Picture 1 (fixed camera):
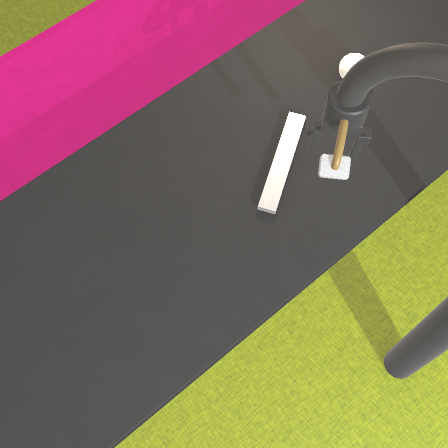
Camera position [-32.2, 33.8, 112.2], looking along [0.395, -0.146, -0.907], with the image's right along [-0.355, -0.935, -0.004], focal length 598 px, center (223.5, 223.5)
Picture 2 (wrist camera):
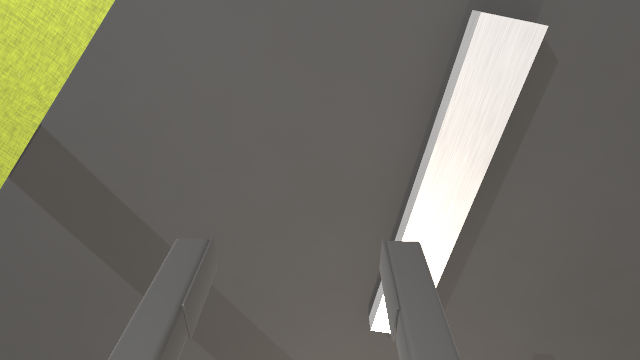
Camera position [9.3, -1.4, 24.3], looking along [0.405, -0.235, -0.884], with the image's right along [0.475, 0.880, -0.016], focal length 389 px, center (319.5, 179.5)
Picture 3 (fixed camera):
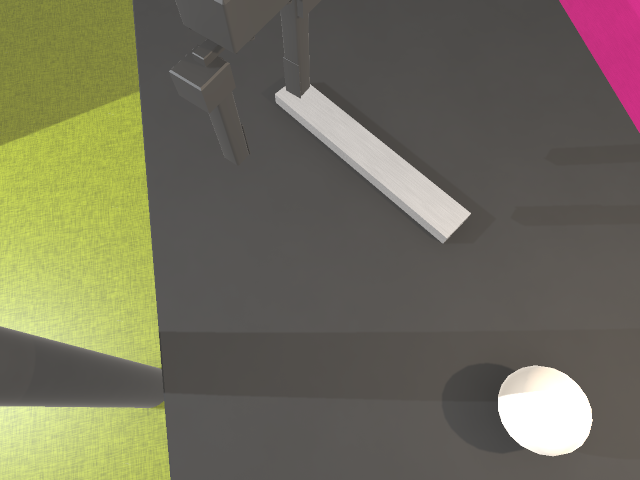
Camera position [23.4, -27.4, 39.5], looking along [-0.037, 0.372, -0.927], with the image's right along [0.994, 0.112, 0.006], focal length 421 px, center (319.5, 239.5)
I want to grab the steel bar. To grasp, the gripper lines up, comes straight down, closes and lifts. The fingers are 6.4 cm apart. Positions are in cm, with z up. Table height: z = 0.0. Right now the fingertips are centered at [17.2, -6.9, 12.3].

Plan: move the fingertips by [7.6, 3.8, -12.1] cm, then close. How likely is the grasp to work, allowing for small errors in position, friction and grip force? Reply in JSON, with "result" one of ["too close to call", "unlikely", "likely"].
{"result": "unlikely"}

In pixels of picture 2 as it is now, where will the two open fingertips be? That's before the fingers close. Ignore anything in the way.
[362, 200] and [451, 201]

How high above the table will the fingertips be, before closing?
0.2 cm

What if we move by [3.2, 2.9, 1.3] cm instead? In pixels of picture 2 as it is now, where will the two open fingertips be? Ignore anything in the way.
[321, 303] and [492, 306]

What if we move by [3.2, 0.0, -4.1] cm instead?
[272, 245] and [396, 247]

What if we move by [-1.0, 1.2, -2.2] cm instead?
[238, 190] and [389, 192]

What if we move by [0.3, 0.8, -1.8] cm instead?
[246, 222] and [395, 224]
